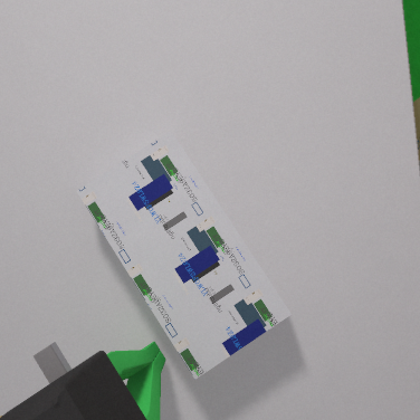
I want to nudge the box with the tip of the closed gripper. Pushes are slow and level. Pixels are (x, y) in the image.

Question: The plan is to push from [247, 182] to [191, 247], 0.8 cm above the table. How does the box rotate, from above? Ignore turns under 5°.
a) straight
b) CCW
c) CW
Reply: a
